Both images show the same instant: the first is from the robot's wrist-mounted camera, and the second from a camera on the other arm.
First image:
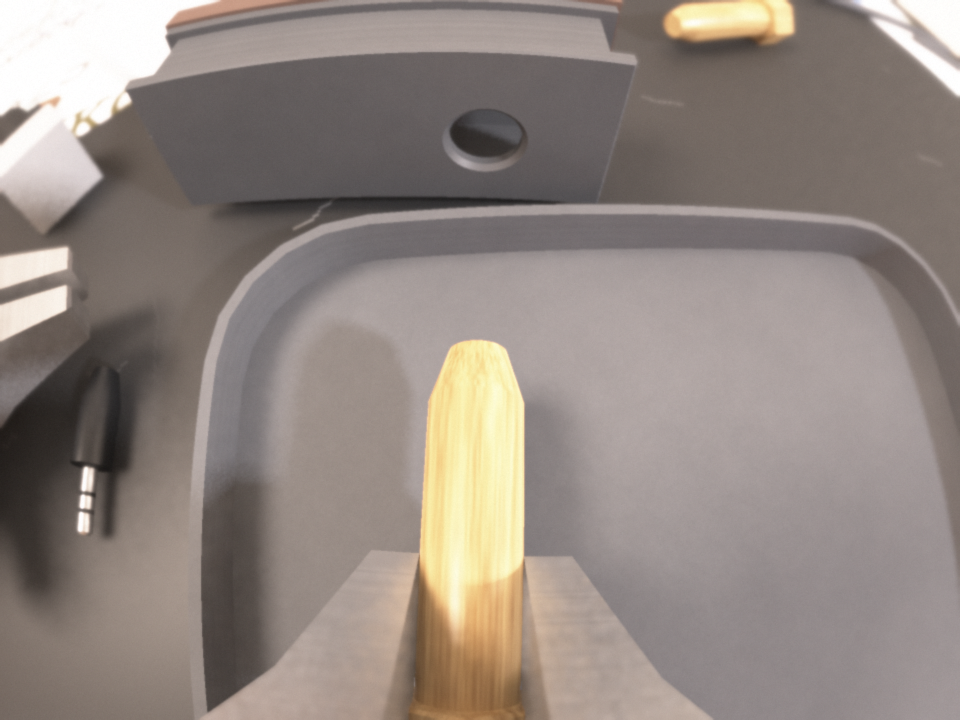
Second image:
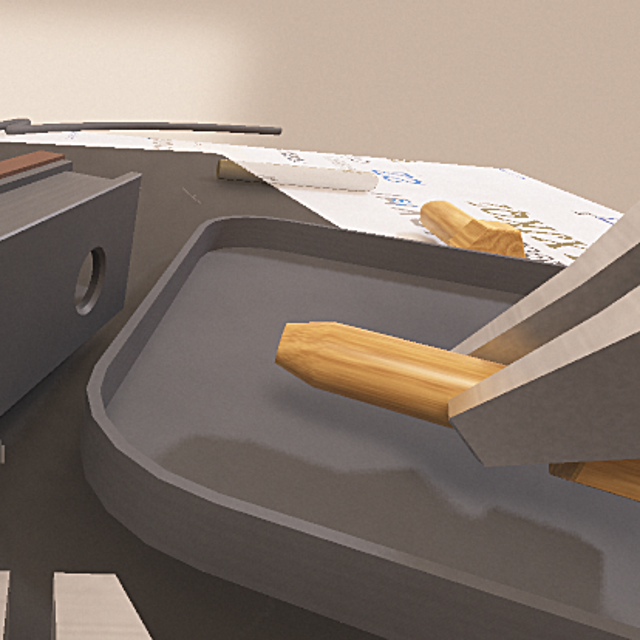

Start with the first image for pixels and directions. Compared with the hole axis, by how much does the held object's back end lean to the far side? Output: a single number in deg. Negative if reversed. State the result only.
0
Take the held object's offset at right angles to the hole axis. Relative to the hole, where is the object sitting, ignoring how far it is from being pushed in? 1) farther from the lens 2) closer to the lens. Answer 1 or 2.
1
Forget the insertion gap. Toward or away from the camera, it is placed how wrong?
Too far away from the camera
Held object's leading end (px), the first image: (477, 353)
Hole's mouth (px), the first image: (485, 141)
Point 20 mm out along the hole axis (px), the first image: (482, 218)
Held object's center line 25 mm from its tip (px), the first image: (472, 521)
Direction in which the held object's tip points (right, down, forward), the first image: [0.03, -0.91, 0.41]
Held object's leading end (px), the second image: (281, 343)
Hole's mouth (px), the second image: (91, 281)
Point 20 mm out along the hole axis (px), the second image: (172, 302)
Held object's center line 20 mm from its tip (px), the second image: (387, 372)
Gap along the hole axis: 44.0 mm
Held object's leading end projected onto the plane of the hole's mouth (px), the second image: (90, 290)
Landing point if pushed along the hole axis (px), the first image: (484, 150)
